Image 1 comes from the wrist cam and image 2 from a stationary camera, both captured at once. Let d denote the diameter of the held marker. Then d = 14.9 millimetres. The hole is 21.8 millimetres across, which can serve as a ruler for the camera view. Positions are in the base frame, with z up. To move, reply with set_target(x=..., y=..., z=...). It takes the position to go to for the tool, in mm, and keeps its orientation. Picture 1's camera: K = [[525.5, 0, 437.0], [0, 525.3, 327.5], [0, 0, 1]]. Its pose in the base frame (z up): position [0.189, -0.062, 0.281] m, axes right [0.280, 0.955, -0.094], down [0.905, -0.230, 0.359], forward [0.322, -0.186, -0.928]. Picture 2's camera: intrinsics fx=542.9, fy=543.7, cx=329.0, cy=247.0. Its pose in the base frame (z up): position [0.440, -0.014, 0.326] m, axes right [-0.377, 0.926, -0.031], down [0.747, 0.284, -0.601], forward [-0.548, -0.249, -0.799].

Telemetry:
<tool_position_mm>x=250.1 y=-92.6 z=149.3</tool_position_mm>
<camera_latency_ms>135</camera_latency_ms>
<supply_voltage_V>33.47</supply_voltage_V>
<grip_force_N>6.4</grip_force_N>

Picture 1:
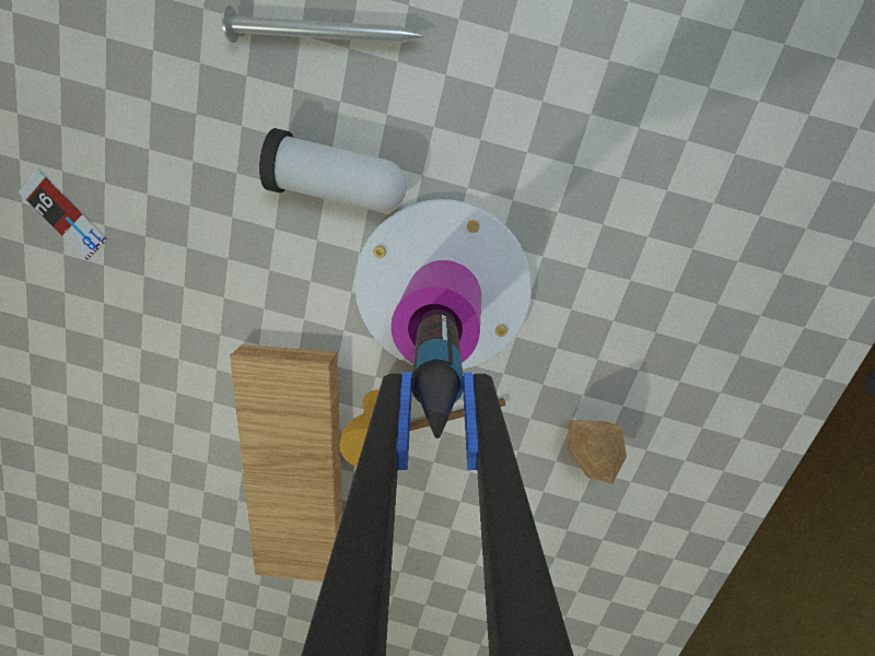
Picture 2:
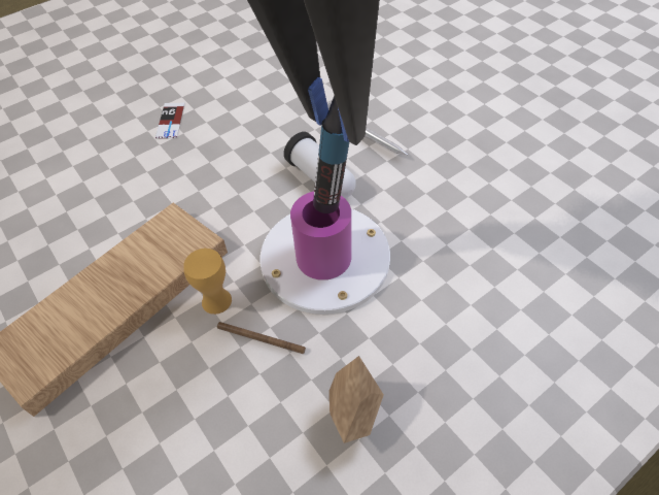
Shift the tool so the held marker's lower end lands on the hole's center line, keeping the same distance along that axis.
set_target(x=252.6, y=-94.8, z=149.3)
